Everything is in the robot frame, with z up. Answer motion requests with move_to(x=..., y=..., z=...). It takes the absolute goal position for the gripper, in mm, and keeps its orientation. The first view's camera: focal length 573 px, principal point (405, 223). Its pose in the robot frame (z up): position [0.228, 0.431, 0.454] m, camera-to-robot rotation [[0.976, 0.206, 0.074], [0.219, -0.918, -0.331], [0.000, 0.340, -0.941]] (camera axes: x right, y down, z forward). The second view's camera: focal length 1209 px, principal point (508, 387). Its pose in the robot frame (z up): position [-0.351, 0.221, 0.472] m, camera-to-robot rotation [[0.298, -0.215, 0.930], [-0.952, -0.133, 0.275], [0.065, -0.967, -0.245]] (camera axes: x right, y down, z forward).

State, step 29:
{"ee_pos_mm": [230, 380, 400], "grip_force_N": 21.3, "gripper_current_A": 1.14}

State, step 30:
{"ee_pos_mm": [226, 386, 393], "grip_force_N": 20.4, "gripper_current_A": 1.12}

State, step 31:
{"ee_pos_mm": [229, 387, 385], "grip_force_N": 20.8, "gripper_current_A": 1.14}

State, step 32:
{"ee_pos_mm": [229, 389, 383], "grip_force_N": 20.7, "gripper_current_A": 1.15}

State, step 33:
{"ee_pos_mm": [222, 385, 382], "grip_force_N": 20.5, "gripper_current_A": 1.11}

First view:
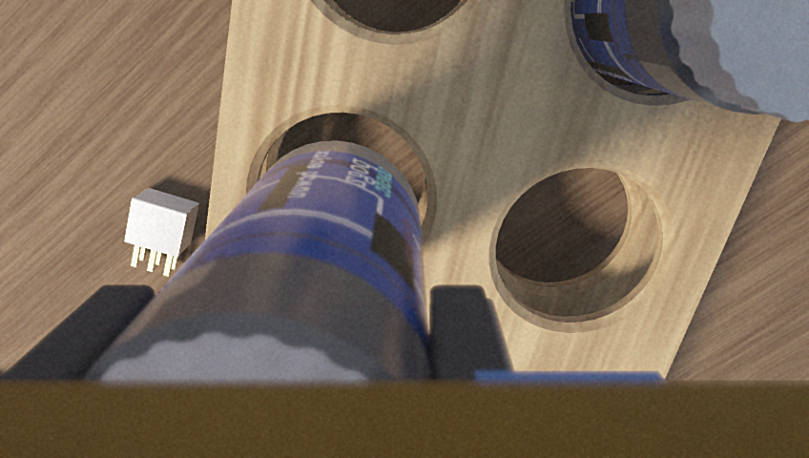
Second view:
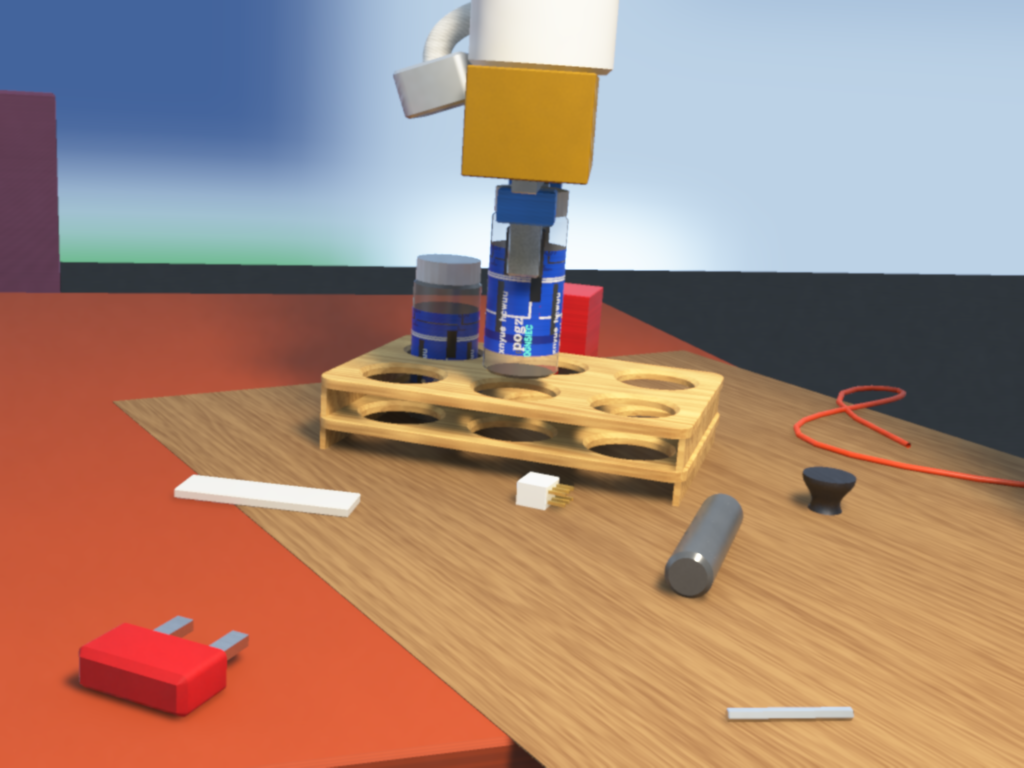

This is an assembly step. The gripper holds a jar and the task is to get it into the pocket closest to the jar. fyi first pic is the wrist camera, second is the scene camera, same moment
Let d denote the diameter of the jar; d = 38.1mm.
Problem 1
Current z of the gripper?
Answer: 382
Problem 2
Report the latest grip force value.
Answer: 20.5 N
